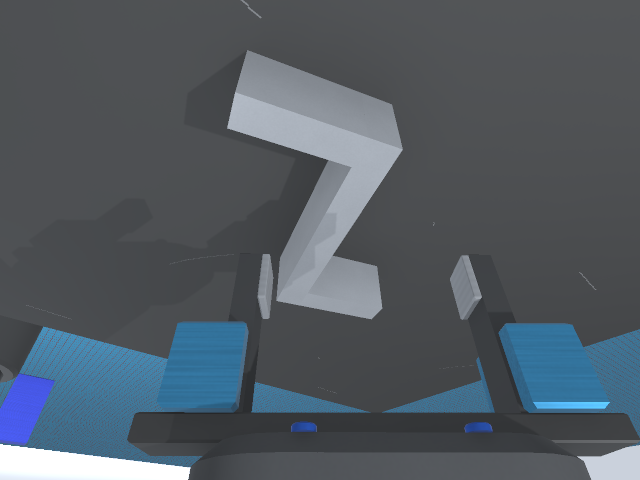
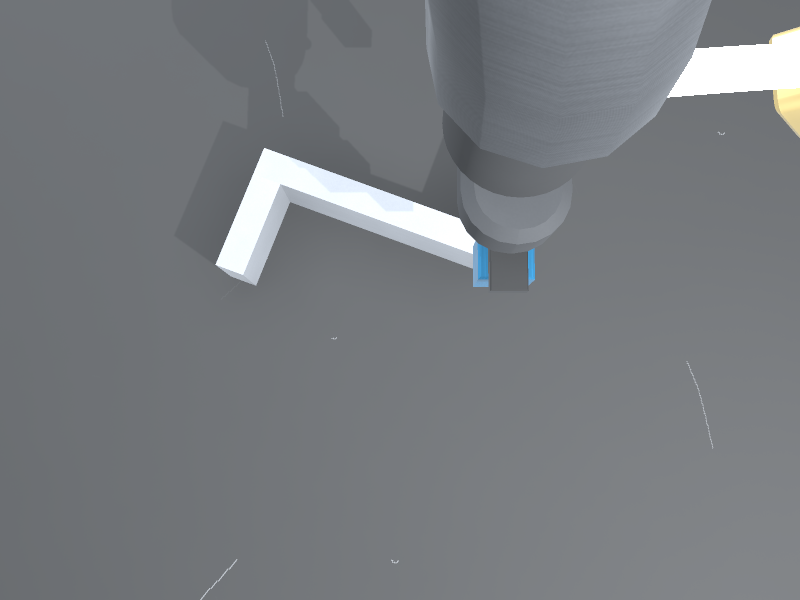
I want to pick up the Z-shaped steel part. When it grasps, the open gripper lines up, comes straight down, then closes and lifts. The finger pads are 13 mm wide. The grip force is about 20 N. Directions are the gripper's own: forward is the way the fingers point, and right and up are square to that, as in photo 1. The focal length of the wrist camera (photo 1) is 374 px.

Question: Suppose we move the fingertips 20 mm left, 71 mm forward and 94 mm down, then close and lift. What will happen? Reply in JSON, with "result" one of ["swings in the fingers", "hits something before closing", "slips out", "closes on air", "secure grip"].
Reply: {"result": "swings in the fingers"}

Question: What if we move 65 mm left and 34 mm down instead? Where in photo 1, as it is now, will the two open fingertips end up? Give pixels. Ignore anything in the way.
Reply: (106, 318) and (257, 319)

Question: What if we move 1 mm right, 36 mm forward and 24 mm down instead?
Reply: (285, 231) and (419, 232)

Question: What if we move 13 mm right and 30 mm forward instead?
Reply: (313, 199) and (469, 200)

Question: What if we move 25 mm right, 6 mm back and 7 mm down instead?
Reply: (352, 293) and (532, 294)

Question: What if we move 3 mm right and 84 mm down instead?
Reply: (293, 370) and (411, 370)
